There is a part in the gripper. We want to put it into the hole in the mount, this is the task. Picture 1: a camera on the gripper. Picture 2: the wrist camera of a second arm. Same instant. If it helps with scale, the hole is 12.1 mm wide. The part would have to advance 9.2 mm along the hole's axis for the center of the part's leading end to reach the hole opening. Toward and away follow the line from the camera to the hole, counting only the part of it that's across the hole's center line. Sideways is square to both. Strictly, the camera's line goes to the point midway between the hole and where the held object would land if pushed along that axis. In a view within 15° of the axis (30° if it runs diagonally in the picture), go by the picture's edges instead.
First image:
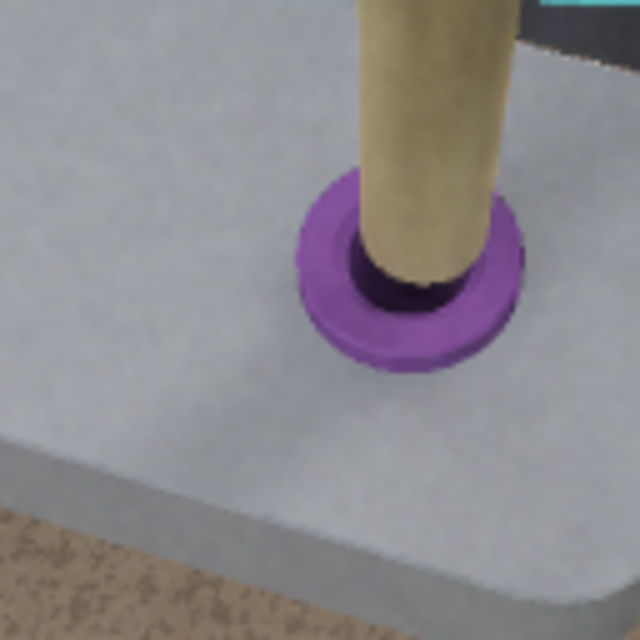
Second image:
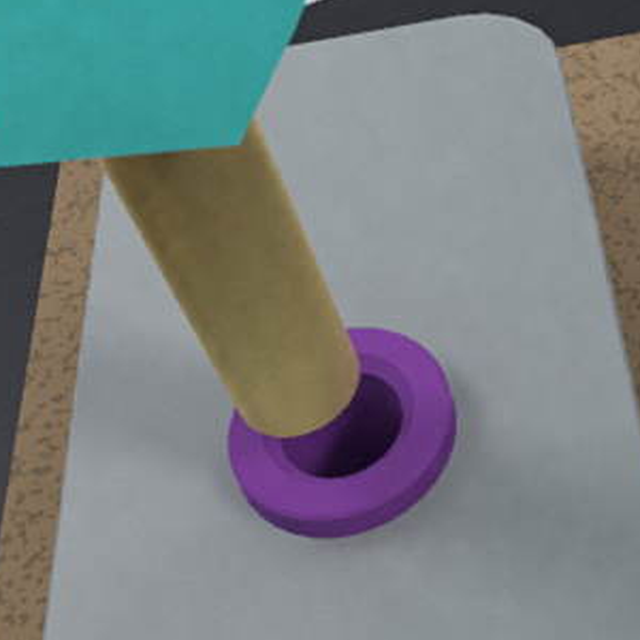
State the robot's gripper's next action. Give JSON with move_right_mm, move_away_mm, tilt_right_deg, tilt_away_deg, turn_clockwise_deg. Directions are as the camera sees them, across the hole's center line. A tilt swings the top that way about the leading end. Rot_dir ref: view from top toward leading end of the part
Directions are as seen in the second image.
{"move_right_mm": 2.3, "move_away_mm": 1.4, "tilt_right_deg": 2, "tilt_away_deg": 2, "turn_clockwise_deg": 0}
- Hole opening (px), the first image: (409, 252)
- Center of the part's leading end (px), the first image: (424, 225)
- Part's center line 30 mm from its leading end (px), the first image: (437, 36)
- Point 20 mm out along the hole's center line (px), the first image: (408, 138)
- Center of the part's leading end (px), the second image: (297, 381)
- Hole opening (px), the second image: (338, 415)
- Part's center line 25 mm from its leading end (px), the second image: (213, 209)
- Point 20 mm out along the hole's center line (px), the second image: (288, 286)
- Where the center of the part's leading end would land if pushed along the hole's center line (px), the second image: (320, 436)
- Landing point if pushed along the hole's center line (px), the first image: (424, 273)
